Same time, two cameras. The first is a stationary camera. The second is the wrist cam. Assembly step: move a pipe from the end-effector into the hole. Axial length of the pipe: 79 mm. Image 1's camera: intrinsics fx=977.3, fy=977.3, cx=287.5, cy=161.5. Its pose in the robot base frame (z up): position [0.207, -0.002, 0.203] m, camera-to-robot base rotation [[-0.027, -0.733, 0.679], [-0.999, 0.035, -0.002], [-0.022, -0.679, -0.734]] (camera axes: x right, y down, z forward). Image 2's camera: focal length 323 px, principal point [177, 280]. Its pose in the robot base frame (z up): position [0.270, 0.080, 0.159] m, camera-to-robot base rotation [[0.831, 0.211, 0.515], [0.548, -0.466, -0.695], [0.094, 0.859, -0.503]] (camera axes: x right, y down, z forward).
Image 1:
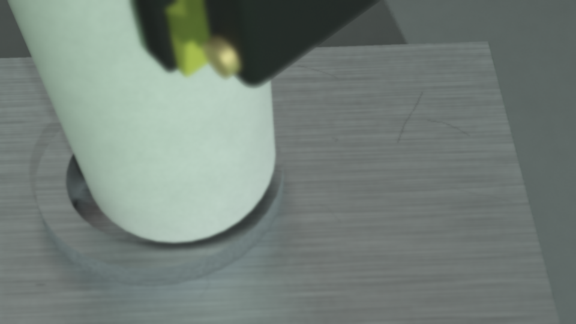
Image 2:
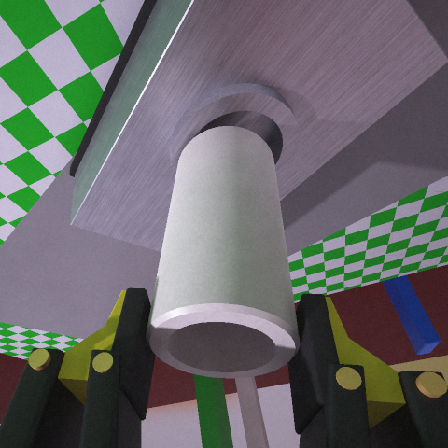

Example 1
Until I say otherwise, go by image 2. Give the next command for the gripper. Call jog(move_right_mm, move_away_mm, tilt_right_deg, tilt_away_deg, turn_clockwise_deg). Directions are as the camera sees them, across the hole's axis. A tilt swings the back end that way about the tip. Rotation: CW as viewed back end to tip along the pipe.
jog(5.1, -1.5, 8, 11, 0)
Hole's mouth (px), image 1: [159, 168]
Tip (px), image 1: [180, 155]
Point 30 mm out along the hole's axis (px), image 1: [140, 61]
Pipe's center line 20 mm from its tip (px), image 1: [167, 103]
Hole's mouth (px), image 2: [233, 156]
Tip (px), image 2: [224, 173]
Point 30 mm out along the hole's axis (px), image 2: [249, 212]
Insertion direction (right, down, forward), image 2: [-0.09, -0.86, 0.50]
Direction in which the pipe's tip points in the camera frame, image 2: [0.11, -0.78, 0.62]
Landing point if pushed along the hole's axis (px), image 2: [222, 163]
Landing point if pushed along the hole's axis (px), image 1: [183, 174]
